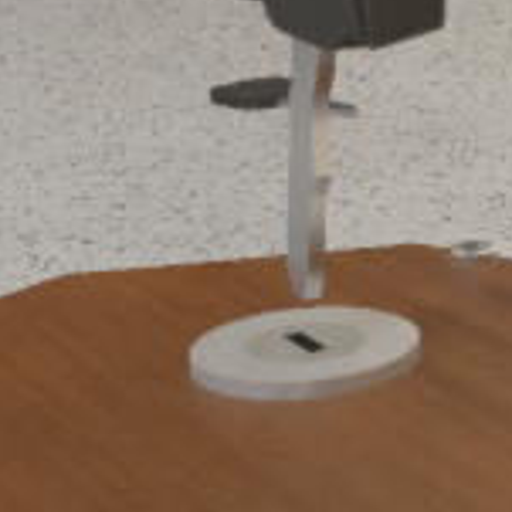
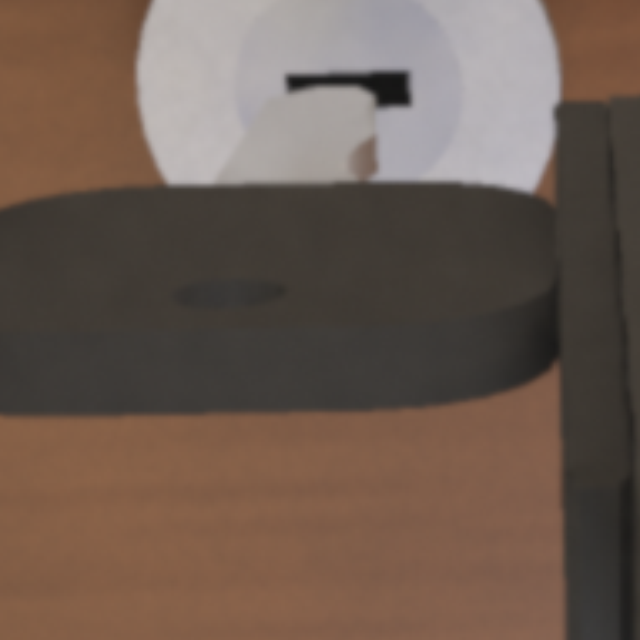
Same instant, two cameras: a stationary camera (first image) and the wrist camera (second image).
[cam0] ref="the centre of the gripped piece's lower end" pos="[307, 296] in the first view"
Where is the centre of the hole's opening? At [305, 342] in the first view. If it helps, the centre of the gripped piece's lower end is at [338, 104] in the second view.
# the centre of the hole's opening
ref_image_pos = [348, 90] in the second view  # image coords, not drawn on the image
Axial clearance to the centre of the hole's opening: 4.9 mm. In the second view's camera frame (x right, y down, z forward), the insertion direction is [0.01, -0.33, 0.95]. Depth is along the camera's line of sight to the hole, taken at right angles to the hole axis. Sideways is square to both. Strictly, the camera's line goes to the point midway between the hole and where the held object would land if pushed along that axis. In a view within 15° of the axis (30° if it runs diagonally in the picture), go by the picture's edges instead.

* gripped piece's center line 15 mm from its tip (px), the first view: [311, 153]
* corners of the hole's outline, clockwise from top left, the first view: [281, 336], [300, 332], [330, 349], [310, 353]
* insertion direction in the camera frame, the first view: [0.03, 0.97, 0.25]
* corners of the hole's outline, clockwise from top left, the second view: [284, 74], [409, 69], [412, 106], [288, 111]
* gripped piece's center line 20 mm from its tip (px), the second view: [300, 183]
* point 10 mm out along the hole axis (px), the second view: [327, 142]
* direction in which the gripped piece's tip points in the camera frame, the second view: [-0.02, -0.24, 0.97]
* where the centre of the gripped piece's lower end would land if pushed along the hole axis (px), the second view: [347, 80]
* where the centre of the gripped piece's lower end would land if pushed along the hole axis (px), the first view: [310, 341]
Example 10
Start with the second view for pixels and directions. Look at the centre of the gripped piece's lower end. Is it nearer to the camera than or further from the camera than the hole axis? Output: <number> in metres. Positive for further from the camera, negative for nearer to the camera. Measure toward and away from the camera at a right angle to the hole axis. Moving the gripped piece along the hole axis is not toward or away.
-0.0005
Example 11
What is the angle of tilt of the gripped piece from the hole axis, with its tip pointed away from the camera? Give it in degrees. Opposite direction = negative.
6
